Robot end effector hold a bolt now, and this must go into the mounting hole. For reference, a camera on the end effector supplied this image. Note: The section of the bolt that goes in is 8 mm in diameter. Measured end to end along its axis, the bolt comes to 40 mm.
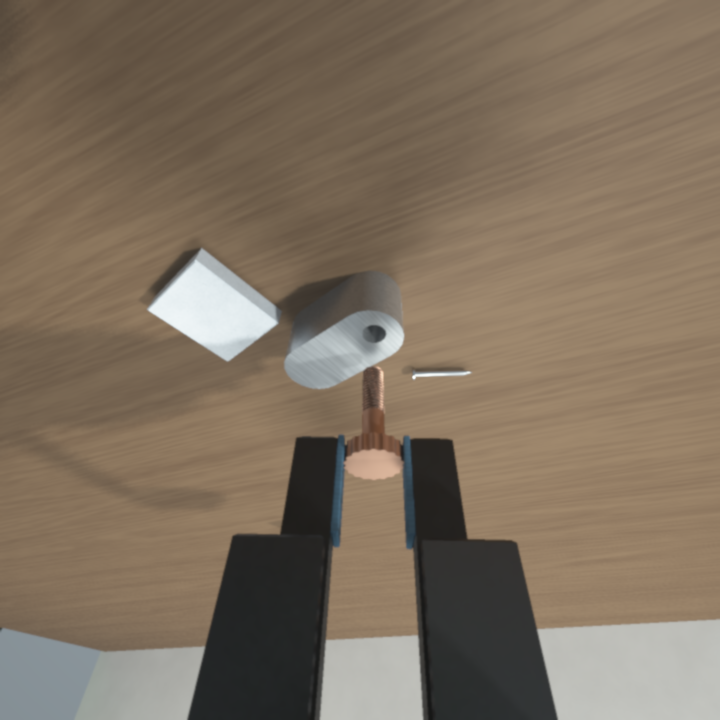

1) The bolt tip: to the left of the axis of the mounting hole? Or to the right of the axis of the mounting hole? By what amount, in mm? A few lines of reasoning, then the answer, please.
Tip at (372, 372), mounting hole at (374, 334)
Gap along the axis ≈ 9.0 mm
Pushed straight in, it lands at (373, 355)
Its miss has a component of 0.9 px left
Scale that way ≈ 2.57 px/mm
Offset = 0.9 / 2.57 = 0.4 mm
=> left, 0.4 mm
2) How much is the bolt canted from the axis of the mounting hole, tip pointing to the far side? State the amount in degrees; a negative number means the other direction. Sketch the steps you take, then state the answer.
If it were straight, the bolt would be seen about 47° from end-on
It's seen about 48° from end-on
Its tail end leans 48 - 47 = 1° to the far side, so its tip points to the near side
=> -1
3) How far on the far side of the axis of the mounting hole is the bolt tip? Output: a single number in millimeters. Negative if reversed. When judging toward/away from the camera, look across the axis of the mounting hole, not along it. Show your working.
Tip at (372, 372), mounting hole at (374, 334)
Gap along the axis ≈ 9.0 mm
Pushed straight in, it lands at (373, 355)
Its miss has a component of 21.8 px to the far side
Scale that way ≈ 1.86 px/mm
Offset = 21.8 / 1.86 = 11.7 mm
=> +11.7
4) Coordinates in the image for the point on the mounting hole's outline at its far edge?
(374, 342)
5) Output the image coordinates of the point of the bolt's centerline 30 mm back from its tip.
(373, 439)
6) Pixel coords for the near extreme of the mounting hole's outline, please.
(374, 324)
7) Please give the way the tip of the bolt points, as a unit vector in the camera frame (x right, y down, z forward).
[0.01, -0.72, 0.69]
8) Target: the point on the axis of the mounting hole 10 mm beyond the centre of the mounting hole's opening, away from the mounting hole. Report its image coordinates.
(373, 352)
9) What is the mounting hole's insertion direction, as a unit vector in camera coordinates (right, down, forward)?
[0.03, -0.71, 0.70]
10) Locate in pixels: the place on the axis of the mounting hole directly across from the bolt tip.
(374, 350)
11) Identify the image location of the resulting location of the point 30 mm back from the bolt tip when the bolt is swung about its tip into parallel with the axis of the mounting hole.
(372, 438)
